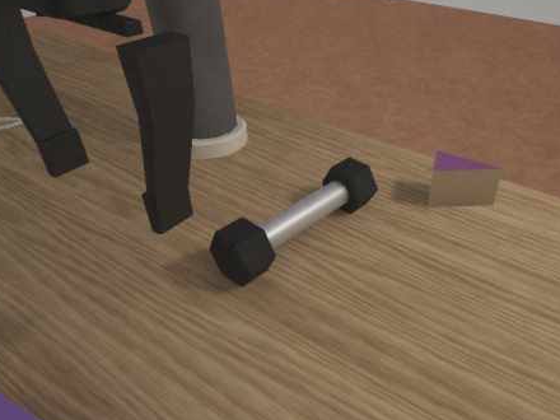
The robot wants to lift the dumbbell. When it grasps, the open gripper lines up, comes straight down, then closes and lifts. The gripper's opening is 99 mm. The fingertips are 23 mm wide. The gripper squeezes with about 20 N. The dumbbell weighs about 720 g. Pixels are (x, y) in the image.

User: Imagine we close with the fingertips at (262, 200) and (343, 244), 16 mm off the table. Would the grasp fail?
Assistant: No
